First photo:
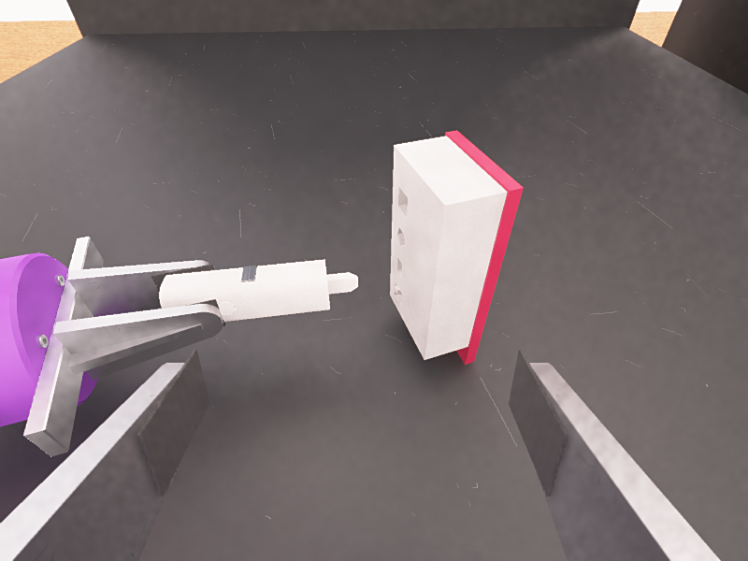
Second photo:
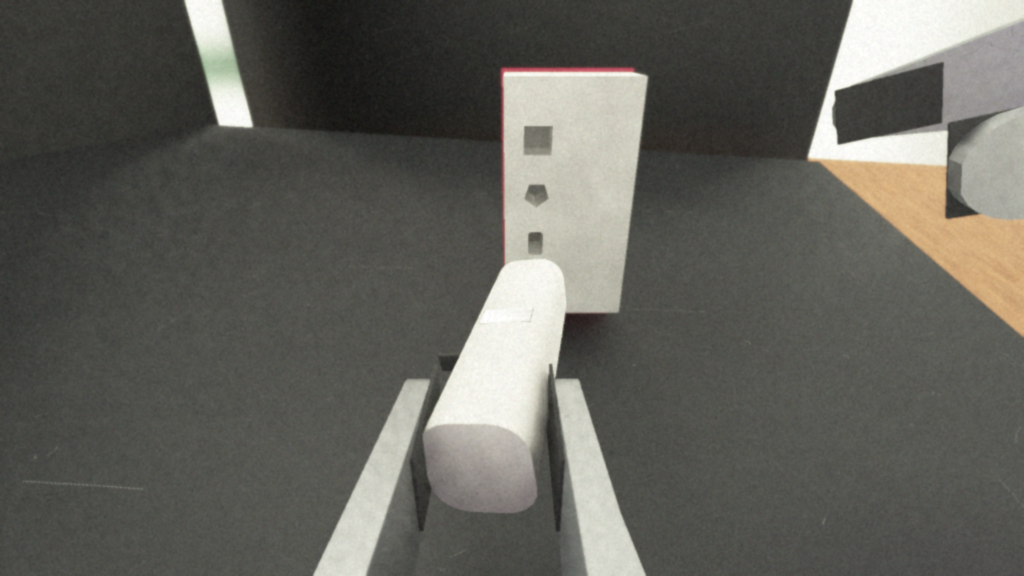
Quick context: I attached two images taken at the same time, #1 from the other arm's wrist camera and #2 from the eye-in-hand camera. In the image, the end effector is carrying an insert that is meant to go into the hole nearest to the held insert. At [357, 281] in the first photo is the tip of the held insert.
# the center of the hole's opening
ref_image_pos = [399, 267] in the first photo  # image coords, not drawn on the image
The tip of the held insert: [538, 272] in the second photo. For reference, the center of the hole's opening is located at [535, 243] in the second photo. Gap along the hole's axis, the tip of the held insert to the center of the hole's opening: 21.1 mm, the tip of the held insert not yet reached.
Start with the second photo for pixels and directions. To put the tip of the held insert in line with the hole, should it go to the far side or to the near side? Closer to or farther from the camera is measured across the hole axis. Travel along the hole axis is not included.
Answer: near side
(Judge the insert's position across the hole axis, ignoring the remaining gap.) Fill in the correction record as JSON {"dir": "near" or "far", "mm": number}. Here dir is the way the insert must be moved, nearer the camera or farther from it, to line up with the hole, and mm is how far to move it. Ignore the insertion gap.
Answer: {"dir": "near", "mm": 1.8}
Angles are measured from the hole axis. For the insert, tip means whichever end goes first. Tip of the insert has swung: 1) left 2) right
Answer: 2
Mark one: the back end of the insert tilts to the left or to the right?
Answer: left
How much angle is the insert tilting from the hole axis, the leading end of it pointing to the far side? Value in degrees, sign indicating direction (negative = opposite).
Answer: 2
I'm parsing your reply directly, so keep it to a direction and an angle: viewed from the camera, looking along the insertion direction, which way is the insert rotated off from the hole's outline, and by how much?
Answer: counterclockwise 9°
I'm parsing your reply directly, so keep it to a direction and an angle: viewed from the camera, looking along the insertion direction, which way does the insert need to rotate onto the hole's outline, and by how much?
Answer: clockwise 9°
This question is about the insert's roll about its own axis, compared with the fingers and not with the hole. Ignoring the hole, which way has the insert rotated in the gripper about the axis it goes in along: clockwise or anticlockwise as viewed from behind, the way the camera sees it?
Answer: anticlockwise
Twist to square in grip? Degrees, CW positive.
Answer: +9°
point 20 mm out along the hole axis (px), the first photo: [359, 277]
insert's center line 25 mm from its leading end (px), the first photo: [303, 287]
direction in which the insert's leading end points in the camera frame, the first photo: [0.99, -0.11, 0.12]
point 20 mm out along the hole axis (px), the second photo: [538, 266]
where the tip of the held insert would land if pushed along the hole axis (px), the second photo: [535, 248]
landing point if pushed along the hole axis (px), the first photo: [399, 270]
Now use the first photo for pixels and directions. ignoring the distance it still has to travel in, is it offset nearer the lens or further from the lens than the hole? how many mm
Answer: further from the lens, 1.2 mm
